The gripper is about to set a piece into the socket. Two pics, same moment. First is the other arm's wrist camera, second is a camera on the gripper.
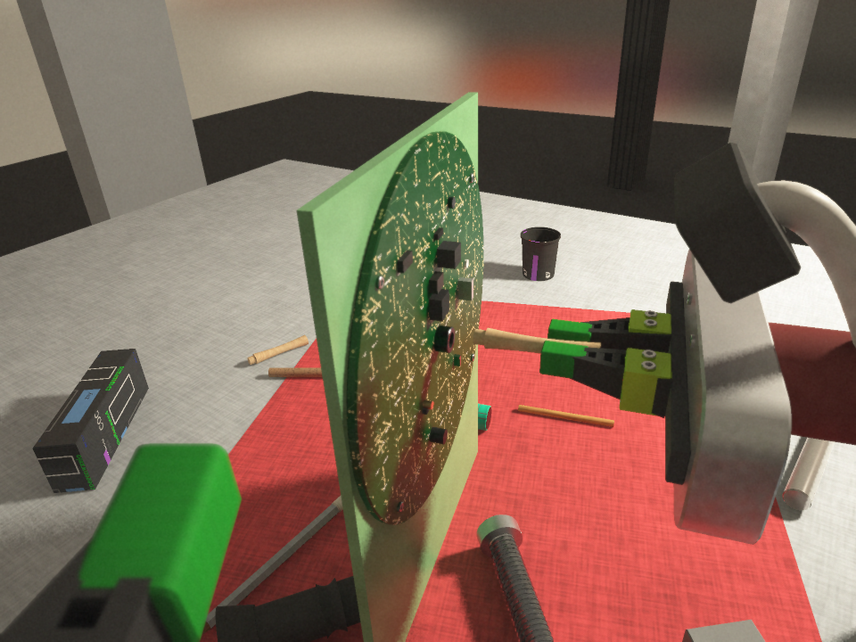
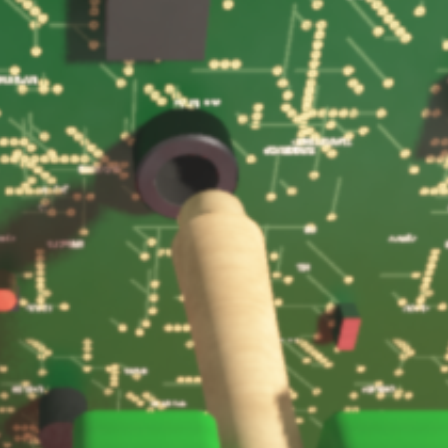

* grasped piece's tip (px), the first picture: (474, 336)
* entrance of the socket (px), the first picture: (451, 340)
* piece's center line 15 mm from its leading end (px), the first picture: (507, 341)
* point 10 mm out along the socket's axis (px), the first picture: (472, 343)
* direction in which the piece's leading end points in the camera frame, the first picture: [-0.95, -0.13, 0.29]
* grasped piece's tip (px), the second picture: (210, 215)
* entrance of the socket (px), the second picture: (187, 180)
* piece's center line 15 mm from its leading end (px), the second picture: (230, 312)
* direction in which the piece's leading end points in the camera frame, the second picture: [0.00, -0.60, 0.80]
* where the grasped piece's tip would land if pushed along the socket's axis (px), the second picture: (199, 159)
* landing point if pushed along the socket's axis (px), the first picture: (452, 333)

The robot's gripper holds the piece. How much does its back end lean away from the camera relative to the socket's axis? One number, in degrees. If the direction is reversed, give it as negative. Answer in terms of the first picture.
0.0

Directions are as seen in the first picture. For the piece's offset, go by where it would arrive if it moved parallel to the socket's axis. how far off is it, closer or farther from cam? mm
closer, 0.7 mm

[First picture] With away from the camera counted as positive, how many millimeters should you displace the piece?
0.7 mm
